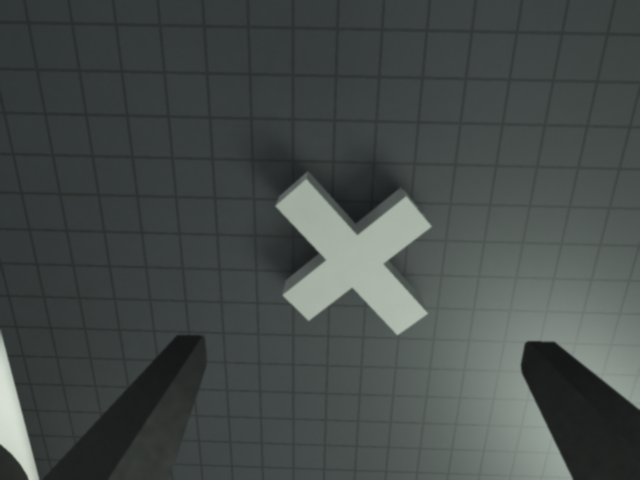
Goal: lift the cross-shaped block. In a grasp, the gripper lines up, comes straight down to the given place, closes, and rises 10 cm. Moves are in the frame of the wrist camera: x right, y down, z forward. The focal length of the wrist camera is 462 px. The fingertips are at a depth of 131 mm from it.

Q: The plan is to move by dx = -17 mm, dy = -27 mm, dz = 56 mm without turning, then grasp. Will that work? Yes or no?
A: Yes
